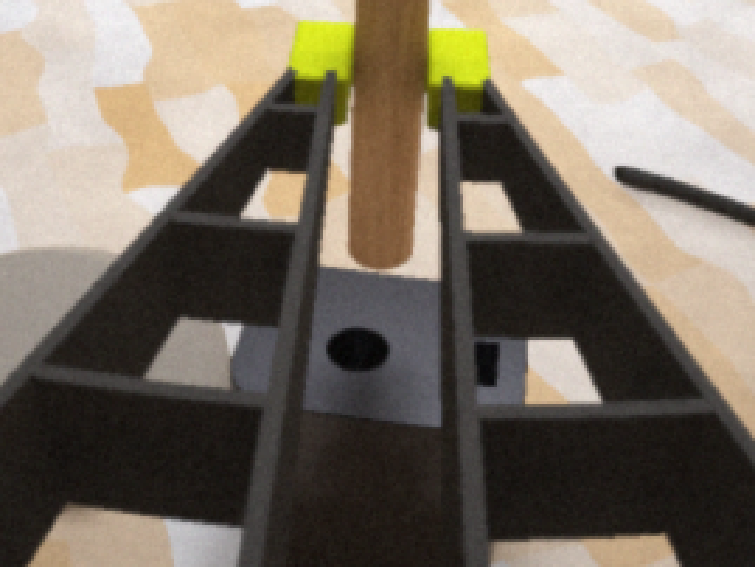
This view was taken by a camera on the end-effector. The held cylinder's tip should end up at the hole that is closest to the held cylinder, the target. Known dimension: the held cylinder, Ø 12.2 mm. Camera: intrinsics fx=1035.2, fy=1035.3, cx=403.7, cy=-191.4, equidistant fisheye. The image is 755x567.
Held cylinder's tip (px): x=379, y=255
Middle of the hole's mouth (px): x=358, y=349
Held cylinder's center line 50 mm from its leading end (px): x=391, y=25
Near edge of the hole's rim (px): x=356, y=372
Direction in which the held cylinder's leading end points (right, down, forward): [-0.05, 0.95, 0.29]
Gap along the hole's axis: 24 mm
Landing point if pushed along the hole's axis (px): x=375, y=343
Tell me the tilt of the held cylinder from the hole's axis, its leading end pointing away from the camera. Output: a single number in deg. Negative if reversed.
0
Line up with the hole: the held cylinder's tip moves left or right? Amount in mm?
Left, 3 mm
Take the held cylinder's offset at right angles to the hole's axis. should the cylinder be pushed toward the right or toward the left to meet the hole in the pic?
toward the left
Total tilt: 0°
